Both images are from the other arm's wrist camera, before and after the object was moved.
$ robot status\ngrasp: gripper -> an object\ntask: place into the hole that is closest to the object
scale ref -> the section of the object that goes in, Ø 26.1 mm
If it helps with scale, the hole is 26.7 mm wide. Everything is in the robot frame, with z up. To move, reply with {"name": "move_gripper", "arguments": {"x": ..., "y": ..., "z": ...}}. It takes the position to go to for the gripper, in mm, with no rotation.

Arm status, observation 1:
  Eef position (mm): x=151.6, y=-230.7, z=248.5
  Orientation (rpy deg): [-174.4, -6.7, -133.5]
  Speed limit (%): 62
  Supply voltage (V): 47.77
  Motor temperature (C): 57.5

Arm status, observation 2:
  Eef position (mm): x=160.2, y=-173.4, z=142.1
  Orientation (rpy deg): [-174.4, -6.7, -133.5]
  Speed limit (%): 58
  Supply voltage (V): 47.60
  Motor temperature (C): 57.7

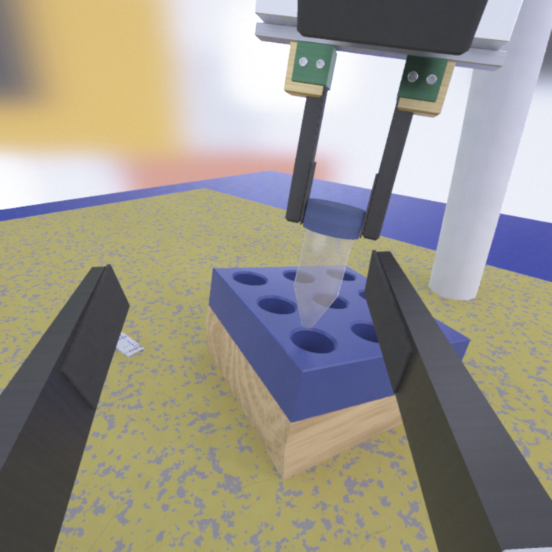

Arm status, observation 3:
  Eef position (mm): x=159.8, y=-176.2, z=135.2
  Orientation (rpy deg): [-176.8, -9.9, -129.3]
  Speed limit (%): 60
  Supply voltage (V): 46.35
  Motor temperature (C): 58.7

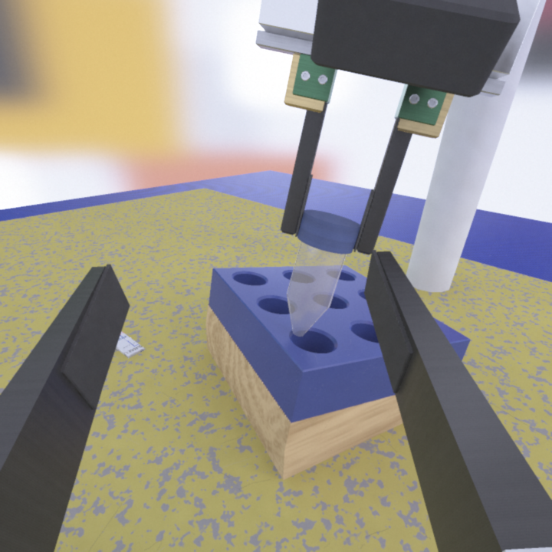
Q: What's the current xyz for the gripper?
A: x=159.8, y=-176.2, z=135.2
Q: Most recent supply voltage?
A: 46.35 V
